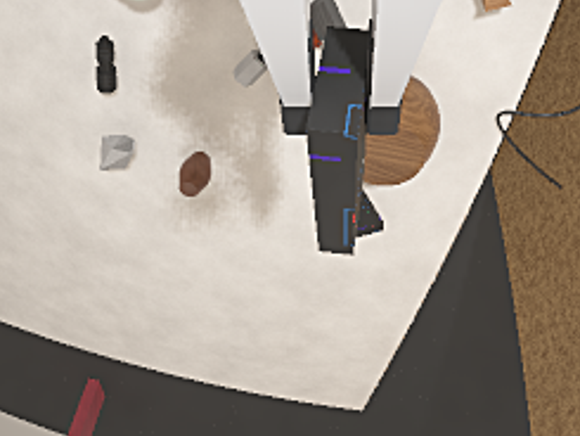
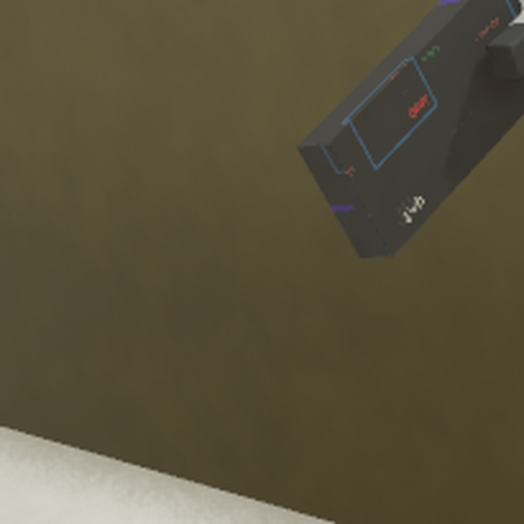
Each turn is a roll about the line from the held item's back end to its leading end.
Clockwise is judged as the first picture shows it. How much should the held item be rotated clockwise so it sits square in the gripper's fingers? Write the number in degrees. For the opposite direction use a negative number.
-8

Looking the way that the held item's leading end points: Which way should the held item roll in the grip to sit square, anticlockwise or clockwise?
Anticlockwise

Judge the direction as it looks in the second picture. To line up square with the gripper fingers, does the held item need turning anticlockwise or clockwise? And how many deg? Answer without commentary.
8° clockwise

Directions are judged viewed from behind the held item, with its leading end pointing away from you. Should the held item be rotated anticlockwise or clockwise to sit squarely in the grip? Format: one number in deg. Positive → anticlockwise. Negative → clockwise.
+8

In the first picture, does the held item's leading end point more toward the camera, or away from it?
Away
